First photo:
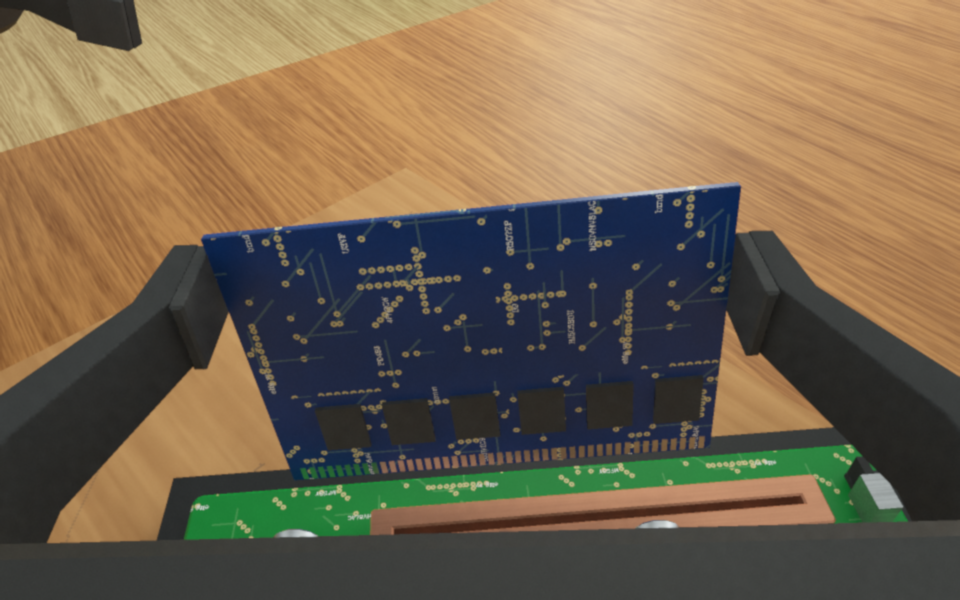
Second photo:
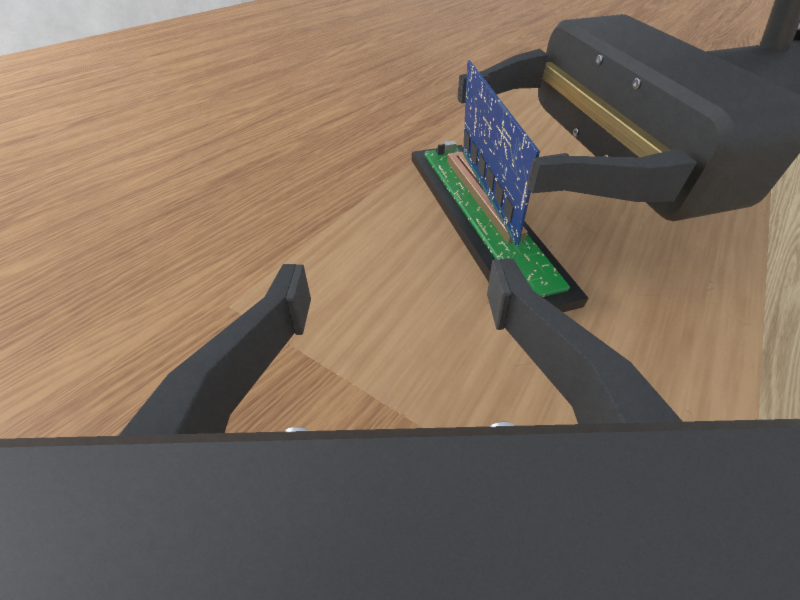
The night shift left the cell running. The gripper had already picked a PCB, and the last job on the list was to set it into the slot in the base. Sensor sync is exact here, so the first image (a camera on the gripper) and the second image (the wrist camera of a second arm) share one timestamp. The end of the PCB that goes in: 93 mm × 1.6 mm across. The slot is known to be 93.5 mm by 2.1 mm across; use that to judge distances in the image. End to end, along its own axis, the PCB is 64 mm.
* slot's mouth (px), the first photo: [601, 515]
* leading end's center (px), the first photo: [498, 462]
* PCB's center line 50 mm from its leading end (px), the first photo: [474, 277]
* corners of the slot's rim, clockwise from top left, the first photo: [401, 527], [793, 495], [797, 503], [401, 535]
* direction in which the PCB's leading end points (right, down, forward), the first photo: [0.10, 0.81, 0.58]
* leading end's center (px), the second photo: [487, 195]
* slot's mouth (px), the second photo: [483, 188]
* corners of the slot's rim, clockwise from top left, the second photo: [457, 157], [459, 156], [515, 226], [512, 226]
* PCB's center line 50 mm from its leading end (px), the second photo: [496, 124]
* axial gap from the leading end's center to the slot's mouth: 10.0 mm
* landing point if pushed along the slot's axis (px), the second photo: [485, 208]
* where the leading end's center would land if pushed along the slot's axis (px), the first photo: [498, 486]
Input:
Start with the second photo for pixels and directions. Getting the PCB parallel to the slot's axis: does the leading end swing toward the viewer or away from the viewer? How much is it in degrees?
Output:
toward, 8°
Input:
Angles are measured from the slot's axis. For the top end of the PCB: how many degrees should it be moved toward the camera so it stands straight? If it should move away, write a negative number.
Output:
-8°
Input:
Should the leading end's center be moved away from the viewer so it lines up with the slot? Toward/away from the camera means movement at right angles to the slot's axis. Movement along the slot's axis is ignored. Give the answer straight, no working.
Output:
yes
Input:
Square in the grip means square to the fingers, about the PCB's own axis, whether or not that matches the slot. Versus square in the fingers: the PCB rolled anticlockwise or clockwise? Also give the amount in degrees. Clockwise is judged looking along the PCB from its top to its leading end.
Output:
0°
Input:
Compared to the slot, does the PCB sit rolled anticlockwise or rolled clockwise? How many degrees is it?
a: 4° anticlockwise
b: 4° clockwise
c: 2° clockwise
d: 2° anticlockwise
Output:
b
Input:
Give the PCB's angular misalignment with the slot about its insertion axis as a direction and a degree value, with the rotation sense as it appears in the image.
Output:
clockwise 4 deg
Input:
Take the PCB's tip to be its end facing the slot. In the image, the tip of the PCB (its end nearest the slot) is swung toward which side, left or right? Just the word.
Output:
right
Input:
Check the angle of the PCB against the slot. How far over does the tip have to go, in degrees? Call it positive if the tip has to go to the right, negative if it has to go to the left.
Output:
-4°
